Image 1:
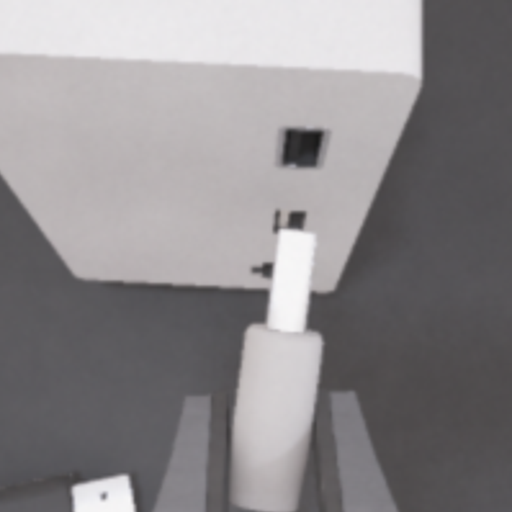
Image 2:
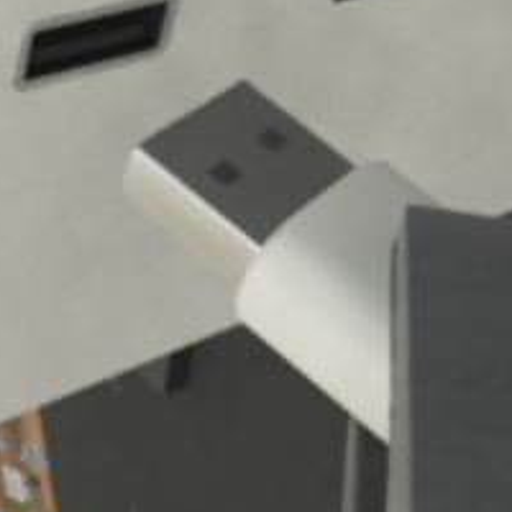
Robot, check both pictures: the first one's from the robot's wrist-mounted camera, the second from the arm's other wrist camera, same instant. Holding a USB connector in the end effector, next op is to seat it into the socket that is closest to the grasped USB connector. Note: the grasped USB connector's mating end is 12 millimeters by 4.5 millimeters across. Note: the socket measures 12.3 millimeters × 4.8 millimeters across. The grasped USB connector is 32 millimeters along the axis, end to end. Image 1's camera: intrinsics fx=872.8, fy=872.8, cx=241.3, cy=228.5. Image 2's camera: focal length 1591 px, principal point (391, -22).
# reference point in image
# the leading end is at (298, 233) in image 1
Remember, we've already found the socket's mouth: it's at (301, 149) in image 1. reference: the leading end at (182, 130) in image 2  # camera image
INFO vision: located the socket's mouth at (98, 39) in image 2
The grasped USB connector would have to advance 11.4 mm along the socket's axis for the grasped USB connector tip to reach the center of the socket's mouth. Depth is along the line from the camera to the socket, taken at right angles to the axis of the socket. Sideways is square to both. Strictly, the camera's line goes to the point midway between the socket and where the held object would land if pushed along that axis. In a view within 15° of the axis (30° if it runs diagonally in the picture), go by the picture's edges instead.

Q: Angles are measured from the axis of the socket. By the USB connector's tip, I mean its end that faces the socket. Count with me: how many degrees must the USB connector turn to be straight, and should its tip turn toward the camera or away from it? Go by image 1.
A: 14 degrees, away from the camera.
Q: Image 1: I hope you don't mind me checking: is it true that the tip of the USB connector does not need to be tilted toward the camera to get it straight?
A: Yes
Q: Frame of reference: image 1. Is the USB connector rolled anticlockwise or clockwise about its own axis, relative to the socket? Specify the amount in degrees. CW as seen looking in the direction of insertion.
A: anticlockwise, 2 deg
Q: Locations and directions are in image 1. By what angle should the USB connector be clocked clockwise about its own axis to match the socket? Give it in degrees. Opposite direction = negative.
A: 2
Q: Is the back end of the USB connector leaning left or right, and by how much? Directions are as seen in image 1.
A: Left, 6°
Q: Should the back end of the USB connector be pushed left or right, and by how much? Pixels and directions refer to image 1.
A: Right, 6°
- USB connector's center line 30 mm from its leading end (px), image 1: (265, 476)
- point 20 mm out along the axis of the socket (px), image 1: (295, 301)
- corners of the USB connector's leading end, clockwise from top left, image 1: (279, 228), (317, 233), (315, 238), (281, 234)
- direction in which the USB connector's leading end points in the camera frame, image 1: [0.14, -0.99, 0.06]
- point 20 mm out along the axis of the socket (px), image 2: (252, 206)
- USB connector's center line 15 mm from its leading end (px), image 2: (340, 258)
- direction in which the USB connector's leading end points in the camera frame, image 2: [-0.77, -0.56, 0.31]
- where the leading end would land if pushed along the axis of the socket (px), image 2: (98, 39)
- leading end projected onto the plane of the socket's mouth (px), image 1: (301, 149)
